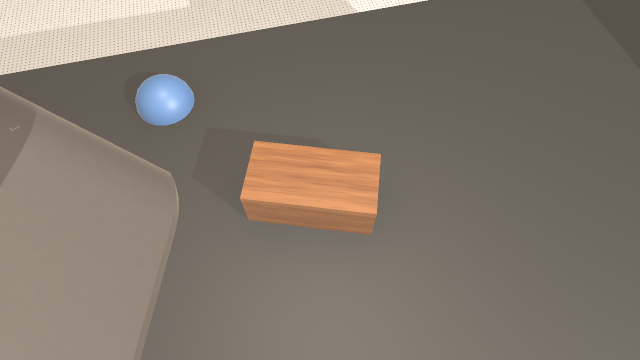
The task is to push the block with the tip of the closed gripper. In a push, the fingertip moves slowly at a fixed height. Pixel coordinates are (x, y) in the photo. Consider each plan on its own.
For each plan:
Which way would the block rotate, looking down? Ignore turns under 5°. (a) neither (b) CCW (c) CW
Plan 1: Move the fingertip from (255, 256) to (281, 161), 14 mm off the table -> c
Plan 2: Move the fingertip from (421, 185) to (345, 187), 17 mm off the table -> a
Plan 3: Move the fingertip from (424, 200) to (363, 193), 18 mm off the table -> a
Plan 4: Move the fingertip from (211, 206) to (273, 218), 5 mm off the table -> b
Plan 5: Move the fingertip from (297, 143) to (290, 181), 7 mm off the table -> b
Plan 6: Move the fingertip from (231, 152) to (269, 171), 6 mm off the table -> a
